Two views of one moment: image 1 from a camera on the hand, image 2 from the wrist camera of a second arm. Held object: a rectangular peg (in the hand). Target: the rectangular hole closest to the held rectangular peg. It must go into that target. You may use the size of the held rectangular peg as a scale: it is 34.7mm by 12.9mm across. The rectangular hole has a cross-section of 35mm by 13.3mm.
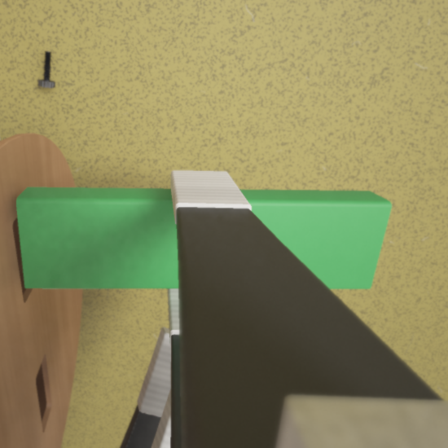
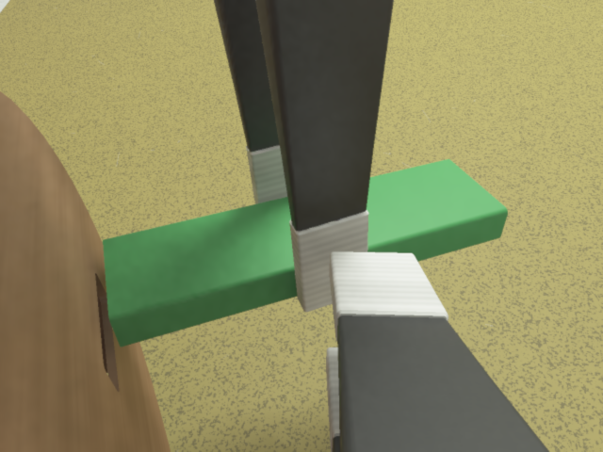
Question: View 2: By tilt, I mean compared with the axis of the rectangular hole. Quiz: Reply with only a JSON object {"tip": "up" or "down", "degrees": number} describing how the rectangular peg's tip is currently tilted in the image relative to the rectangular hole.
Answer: {"tip": "up", "degrees": 2}
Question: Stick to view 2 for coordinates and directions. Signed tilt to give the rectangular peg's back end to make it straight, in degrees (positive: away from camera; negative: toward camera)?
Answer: -2°
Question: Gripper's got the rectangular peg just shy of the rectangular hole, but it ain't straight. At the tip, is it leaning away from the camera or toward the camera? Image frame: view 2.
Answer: Toward
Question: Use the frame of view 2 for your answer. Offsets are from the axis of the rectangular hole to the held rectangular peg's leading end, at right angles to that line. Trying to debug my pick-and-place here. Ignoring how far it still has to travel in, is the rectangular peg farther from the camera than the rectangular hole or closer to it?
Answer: Farther
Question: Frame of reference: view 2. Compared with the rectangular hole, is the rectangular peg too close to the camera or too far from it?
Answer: Too far
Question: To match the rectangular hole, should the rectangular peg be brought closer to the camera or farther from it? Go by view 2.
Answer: Closer
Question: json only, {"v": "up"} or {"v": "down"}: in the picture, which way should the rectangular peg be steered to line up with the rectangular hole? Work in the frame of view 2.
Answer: {"v": "down"}
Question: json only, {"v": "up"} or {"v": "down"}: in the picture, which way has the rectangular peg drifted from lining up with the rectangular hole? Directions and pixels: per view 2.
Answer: {"v": "up"}
